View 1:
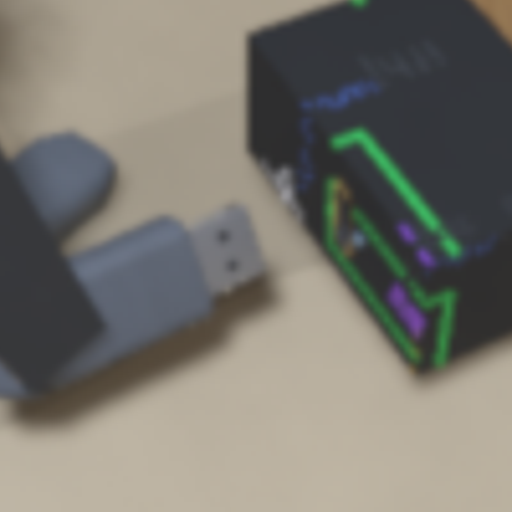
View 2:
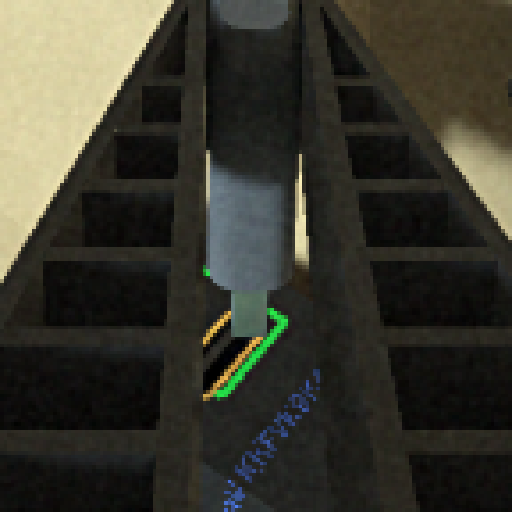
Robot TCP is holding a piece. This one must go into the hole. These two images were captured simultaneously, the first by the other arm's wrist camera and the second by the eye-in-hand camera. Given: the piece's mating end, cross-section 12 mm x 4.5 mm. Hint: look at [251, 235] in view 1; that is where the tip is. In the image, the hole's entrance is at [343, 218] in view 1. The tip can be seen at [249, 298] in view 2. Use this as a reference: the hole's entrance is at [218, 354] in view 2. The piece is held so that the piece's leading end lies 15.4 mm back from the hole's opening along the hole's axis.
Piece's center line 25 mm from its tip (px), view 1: [120, 296]
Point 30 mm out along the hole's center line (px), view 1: [183, 282]
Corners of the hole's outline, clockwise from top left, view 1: [337, 183], [352, 202], [348, 252], [334, 232]
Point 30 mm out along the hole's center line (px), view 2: [231, 208]
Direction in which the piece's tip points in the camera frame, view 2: [0.00, 0.79, 0.61]
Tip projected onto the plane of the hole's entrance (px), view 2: [241, 368]
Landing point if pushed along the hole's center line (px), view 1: [331, 203]
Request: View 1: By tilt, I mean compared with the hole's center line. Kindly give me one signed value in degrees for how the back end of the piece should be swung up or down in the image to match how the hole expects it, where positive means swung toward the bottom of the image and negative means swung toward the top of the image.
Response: -3°
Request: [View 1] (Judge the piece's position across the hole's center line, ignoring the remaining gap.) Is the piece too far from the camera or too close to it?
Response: Too far from the camera, by 2.3 mm.
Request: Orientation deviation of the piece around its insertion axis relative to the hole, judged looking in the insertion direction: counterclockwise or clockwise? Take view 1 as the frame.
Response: counterclockwise
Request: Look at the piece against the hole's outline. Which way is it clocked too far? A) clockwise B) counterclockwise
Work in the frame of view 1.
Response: B
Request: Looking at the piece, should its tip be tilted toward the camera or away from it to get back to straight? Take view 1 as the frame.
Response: toward
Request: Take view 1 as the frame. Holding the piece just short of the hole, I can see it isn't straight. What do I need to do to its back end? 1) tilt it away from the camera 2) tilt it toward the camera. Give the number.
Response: 1
